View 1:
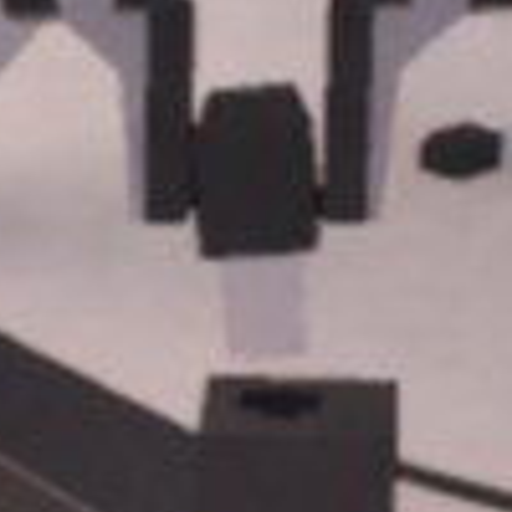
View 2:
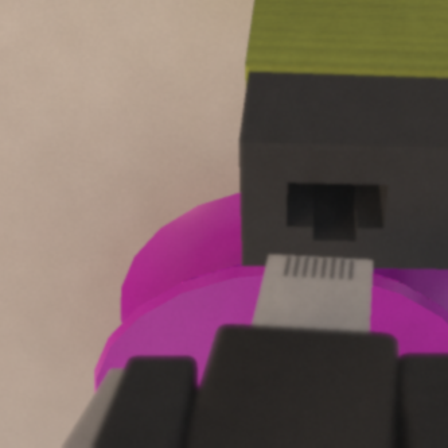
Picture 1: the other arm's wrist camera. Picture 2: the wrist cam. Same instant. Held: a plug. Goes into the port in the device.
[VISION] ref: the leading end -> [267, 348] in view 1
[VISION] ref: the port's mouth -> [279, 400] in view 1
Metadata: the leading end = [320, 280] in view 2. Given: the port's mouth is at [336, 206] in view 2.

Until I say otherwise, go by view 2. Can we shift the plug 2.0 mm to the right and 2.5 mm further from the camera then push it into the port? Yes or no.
No. That move goes the wrong way. Swing the plug's tail end 5 deg to the right and 9 deg further from the camera, pivoting on its leading end. Move the plug 2.0 mm to the right and 2.5 mm nearer to the camera. Then guide it straight in.
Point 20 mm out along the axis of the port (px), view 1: [283, 276]
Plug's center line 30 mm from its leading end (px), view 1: [253, 141]
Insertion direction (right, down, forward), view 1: [0.06, 0.85, 0.52]
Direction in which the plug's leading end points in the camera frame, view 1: [0.13, 0.92, 0.37]
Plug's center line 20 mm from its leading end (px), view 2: [301, 415]
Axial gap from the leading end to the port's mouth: 9.8 mm
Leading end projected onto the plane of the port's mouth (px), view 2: [320, 222]
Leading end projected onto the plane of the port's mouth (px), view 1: [266, 408]
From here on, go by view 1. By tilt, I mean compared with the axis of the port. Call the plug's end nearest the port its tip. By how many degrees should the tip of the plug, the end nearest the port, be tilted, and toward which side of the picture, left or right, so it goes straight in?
5° to the left
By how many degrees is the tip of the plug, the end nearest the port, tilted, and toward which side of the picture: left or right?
5° to the right
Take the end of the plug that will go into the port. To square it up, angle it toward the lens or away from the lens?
Away from the lens
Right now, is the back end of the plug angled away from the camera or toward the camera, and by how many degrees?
Away from the camera, 9 degrees
